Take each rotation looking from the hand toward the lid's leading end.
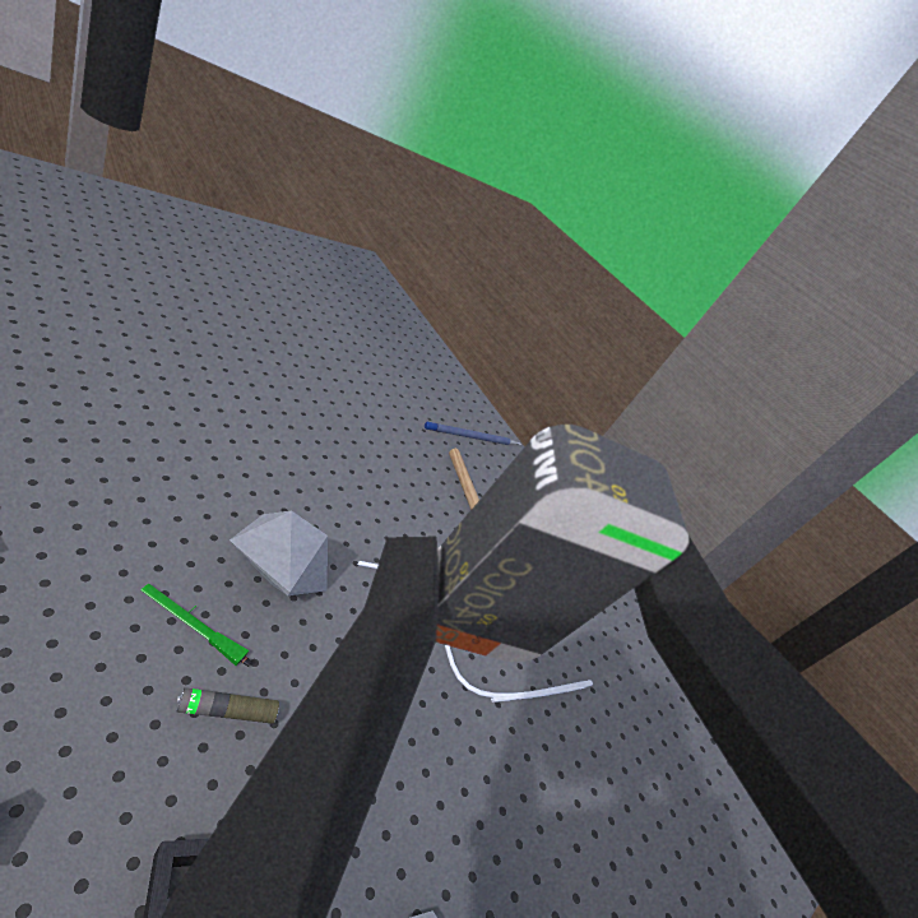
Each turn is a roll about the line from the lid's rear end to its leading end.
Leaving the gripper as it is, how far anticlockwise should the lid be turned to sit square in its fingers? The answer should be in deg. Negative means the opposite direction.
30.3
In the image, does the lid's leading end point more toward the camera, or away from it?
Away
